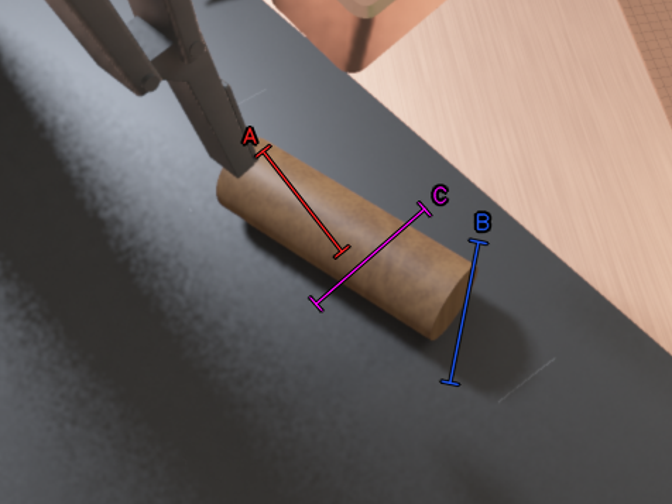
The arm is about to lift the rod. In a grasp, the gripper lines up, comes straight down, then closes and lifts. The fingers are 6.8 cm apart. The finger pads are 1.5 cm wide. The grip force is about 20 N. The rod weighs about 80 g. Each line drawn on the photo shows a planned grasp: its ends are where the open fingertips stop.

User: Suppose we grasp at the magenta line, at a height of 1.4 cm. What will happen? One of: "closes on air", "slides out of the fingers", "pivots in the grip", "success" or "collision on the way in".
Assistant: success
